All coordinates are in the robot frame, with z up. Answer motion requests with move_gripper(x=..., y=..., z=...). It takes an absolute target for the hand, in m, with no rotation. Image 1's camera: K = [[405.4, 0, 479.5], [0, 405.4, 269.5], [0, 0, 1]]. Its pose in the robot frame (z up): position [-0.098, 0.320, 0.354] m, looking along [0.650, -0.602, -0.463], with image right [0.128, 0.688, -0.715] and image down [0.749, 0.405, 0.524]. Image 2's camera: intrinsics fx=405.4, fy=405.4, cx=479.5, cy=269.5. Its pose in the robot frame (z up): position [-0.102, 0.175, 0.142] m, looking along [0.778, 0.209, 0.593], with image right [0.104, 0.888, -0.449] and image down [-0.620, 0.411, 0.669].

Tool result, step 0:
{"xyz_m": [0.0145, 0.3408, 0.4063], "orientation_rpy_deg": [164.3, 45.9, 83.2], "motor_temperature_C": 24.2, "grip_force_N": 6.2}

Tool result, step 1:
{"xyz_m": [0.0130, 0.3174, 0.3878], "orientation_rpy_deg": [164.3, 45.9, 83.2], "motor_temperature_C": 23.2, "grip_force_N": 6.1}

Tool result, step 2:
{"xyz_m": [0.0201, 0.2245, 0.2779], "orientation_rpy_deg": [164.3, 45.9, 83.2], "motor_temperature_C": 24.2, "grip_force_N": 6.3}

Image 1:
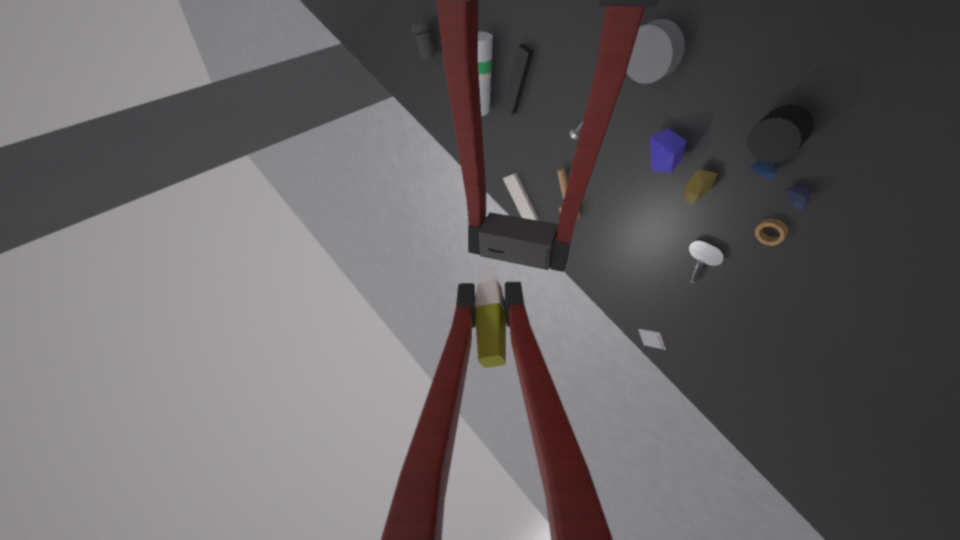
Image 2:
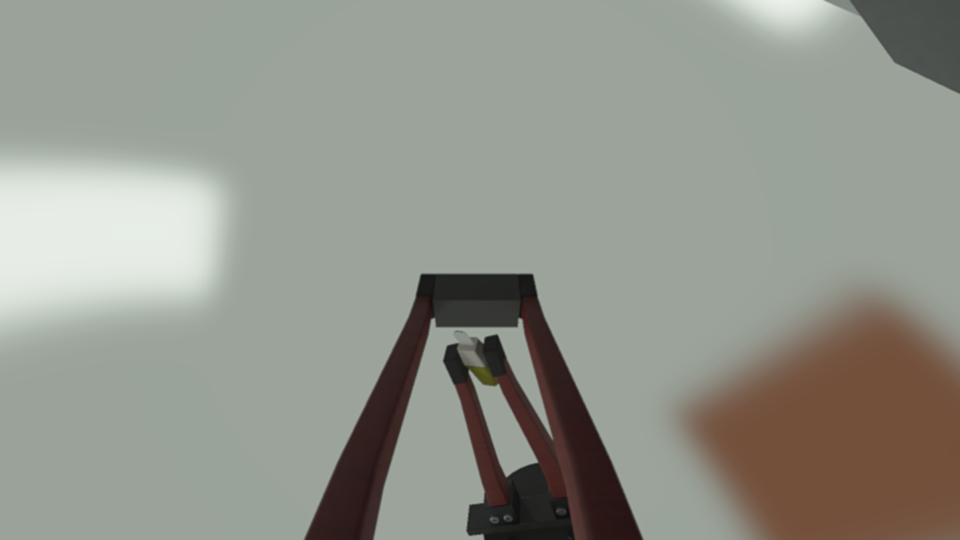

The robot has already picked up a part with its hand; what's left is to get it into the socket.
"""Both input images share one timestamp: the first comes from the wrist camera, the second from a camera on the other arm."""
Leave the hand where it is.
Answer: move_gripper(x=0.0201, y=0.2245, z=0.2779)
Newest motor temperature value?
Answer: 24.2 C
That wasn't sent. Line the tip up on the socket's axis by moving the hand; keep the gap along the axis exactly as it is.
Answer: move_gripper(x=0.0204, y=0.2245, z=0.2779)
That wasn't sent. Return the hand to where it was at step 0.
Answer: move_gripper(x=0.0145, y=0.3408, z=0.4063)
